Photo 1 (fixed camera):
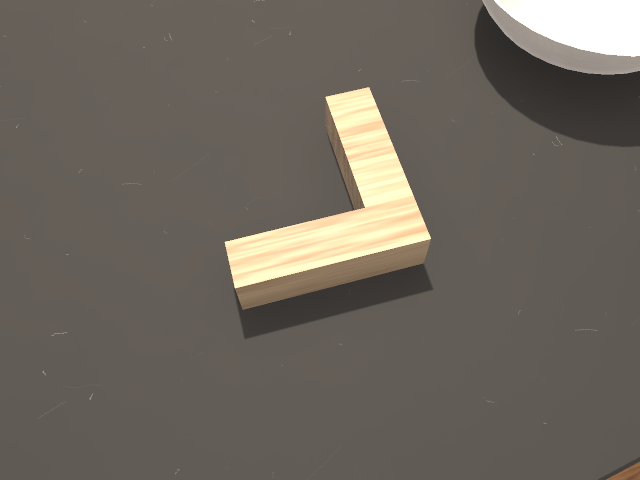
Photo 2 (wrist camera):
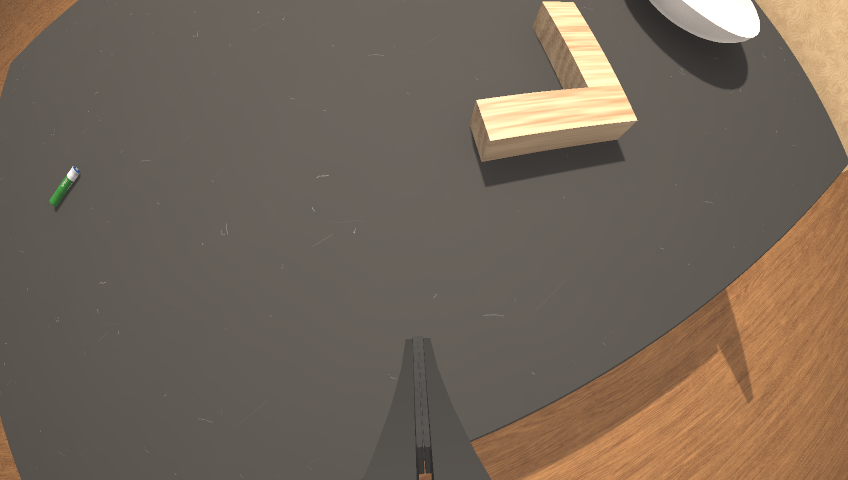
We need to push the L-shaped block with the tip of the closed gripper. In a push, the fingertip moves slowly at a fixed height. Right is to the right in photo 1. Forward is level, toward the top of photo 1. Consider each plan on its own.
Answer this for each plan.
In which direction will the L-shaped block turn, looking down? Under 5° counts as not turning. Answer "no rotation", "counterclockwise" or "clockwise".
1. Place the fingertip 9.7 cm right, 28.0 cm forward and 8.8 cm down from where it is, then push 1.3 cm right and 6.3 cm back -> clockwise
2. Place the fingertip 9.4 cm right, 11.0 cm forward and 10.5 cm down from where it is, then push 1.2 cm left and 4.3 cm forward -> clockwise
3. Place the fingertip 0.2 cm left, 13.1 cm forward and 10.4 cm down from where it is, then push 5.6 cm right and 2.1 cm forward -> no rotation
